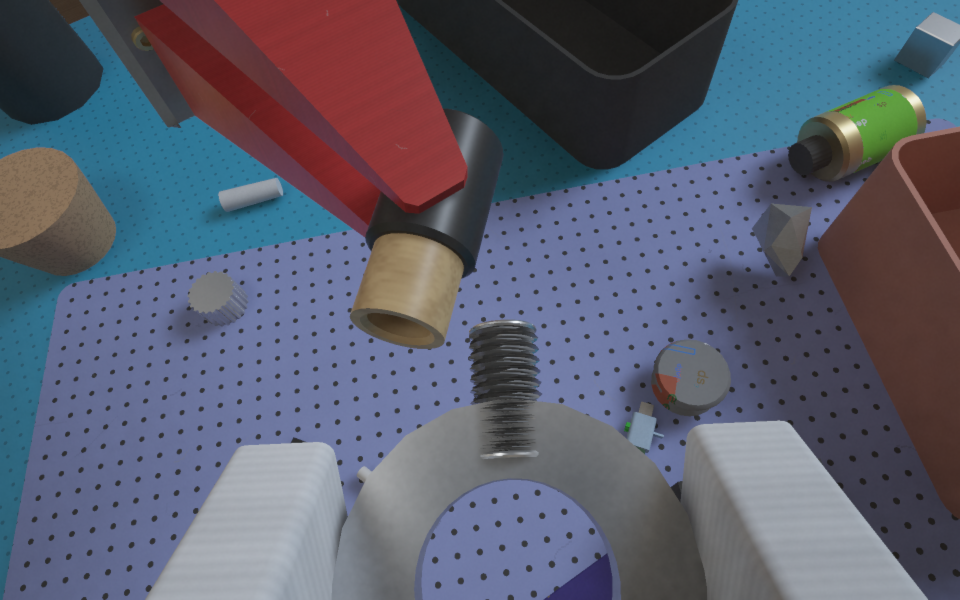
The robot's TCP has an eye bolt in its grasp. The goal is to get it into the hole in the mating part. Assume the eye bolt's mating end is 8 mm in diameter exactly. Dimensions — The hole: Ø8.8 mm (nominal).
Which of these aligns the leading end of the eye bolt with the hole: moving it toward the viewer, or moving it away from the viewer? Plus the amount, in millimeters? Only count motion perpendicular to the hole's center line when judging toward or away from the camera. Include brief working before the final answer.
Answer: Tip at (502, 328), hole at (397, 329)
Gap along the axis ≈ 1.1 mm
Pushed straight in, it lands at (504, 320)
Its miss has a component of 36.3 px toward the viewer
Scale that way ≈ 2.82 px/mm
Offset = 36.3 / 2.82 = 12.9 mm
=> 12.9 mm away
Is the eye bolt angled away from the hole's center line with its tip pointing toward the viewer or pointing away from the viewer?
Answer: toward
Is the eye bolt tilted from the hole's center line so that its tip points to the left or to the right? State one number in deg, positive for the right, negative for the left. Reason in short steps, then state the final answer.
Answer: Tip at (502, 328)
20 mm back along its center line: (512, 515)
If it were straight, that would be at (462, 510)
The difference has a component of 52.0 px to the right
At about 9.78 px/mm, that's 52.0 / 9.78 = 5.3 mm
Its back end leans asin(5.3 / 20) = 15° that way, so its tip points to the left
=> -15
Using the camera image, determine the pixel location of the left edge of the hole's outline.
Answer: (365, 321)
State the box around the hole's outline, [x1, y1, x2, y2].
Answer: [365, 315, 429, 343]
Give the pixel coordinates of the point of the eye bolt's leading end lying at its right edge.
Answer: (535, 328)
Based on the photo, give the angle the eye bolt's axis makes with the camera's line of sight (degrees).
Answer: 74
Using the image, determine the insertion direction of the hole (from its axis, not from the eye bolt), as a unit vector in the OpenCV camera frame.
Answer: [0.22, -0.89, 0.40]
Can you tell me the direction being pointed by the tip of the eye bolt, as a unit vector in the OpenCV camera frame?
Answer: [-0.04, -0.95, 0.32]
